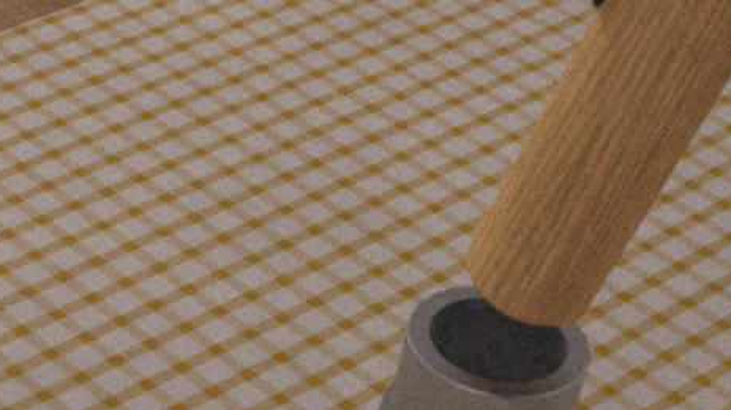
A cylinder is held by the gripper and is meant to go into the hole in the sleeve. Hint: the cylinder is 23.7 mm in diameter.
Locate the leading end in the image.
(522, 287)

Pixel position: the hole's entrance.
(498, 338)

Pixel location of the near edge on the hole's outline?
(488, 379)

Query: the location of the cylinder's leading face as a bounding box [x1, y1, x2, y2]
[471, 249, 573, 325]

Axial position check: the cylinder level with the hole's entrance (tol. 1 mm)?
No

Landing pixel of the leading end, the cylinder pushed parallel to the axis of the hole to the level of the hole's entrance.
(510, 339)

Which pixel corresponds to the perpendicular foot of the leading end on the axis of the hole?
(510, 287)

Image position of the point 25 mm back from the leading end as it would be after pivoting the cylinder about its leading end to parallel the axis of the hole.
(550, 170)

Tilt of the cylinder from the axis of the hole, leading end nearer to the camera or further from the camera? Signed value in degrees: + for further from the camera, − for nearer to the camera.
1

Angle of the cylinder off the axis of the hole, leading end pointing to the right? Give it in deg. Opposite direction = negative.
-13

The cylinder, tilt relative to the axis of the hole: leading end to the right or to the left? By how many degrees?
13° left

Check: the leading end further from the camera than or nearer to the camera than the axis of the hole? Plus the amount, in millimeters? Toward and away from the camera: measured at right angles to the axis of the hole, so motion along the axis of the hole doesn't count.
0.8 mm further

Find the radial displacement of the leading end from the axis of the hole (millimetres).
2.1

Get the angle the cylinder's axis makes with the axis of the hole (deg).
14
